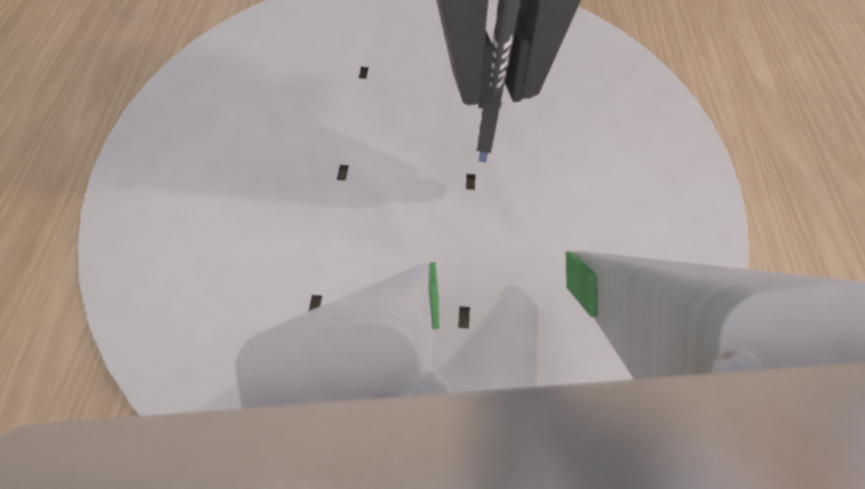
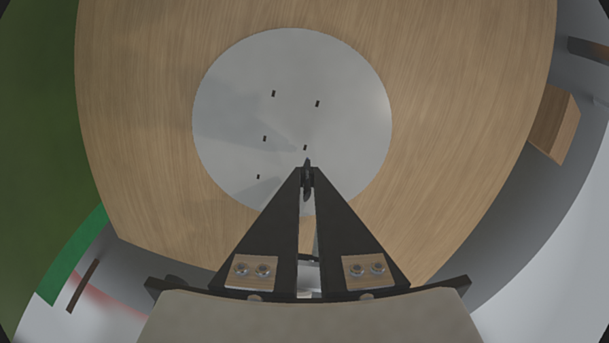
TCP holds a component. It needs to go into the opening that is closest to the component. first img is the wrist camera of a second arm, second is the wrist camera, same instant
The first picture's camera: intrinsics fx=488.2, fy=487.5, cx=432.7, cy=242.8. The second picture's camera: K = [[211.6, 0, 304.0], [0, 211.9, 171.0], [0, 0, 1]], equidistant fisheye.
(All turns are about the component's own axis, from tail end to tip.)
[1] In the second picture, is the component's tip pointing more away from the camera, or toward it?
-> Away
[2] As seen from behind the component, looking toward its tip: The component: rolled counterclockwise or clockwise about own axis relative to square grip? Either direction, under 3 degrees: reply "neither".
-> Clockwise
